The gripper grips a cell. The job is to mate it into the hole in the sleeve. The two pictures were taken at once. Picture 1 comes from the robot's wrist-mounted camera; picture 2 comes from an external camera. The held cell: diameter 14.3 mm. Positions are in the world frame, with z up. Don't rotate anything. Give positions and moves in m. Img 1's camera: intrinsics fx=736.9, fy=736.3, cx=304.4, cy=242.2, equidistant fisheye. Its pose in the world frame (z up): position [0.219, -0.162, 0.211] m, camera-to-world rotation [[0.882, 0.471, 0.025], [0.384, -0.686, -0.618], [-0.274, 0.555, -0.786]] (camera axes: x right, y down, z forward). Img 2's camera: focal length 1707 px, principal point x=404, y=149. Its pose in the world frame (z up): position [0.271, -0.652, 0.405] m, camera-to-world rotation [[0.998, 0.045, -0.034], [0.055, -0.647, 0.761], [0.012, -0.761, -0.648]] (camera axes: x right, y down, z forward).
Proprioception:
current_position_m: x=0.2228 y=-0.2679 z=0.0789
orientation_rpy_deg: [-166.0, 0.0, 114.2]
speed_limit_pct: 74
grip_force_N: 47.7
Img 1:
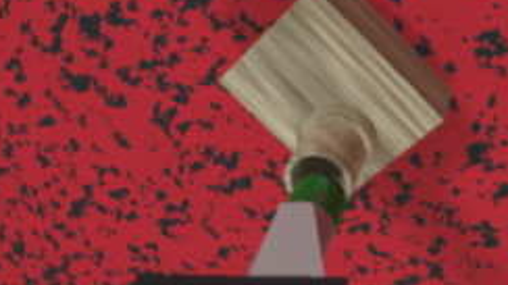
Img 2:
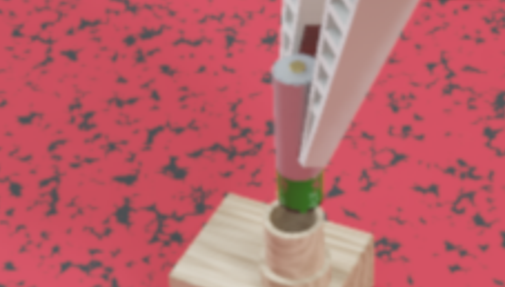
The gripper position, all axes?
x=0.2228 y=-0.2679 z=0.0789
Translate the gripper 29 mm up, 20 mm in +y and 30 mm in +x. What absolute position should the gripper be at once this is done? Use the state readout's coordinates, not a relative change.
x=0.2528 y=-0.2479 z=0.1079
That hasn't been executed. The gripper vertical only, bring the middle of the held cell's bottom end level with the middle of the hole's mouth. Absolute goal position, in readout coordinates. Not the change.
x=0.2228 y=-0.2679 z=0.0718
